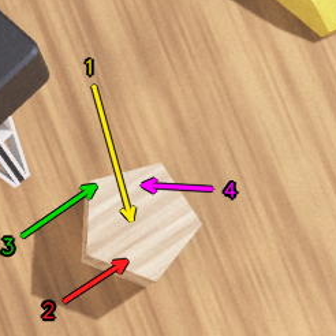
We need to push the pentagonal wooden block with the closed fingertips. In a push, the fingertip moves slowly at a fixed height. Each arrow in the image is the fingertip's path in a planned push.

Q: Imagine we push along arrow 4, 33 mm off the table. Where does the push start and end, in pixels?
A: From (211, 188) to (143, 185)

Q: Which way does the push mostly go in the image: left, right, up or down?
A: left

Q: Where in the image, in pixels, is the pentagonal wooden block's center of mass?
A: (134, 225)

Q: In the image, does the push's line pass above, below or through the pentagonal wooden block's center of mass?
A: Above it

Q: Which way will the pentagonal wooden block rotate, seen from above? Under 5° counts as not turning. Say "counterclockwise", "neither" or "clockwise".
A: counterclockwise
